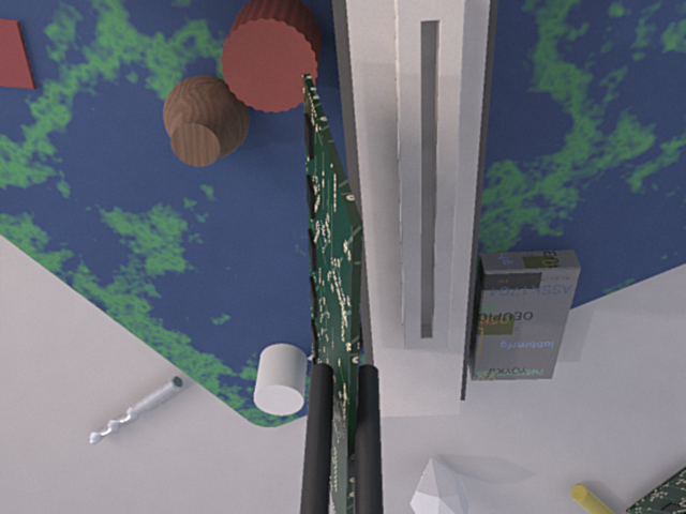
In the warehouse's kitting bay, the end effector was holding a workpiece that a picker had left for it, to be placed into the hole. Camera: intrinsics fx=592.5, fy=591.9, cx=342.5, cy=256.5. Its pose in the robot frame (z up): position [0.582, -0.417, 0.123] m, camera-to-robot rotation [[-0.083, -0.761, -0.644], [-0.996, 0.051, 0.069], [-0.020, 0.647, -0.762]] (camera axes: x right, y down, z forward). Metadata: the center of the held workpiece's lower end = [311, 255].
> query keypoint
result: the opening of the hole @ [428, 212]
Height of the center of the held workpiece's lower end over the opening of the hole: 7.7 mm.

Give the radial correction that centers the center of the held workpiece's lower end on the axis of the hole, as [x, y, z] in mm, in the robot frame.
[6.1, -30.7, 0.0]
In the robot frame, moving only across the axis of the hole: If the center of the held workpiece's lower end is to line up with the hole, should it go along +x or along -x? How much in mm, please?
+x, 6 mm
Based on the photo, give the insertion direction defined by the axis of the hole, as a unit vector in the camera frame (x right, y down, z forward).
[0.02, -0.65, 0.76]
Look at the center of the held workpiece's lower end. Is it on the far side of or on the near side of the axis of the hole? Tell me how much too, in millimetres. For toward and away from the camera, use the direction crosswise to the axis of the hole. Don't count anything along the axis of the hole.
Far side, 7 mm
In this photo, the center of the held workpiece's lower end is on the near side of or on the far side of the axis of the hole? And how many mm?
Far side, 7 mm
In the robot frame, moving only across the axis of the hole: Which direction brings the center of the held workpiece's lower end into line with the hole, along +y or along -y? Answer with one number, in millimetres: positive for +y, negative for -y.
-31
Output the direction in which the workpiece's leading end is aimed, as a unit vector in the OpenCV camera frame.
[-0.16, -0.58, 0.80]
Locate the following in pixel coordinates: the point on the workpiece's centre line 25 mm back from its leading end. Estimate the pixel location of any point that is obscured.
[324, 319]
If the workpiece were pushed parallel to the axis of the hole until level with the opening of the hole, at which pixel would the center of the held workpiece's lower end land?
[313, 237]
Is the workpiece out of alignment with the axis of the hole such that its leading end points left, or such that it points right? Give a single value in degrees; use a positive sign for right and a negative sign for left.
-11
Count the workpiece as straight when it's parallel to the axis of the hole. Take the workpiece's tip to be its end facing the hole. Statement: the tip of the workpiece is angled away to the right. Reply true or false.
false
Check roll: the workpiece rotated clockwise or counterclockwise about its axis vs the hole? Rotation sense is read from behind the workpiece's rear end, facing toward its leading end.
Clockwise
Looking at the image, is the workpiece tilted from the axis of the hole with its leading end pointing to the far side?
Yes
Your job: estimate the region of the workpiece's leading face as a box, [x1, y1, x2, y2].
[302, 84, 318, 376]
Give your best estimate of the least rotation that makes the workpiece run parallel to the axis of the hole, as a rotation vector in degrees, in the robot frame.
[-11, -3, 0]
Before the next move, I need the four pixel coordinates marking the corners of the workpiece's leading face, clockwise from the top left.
[302, 84], [310, 84], [318, 375], [312, 376]
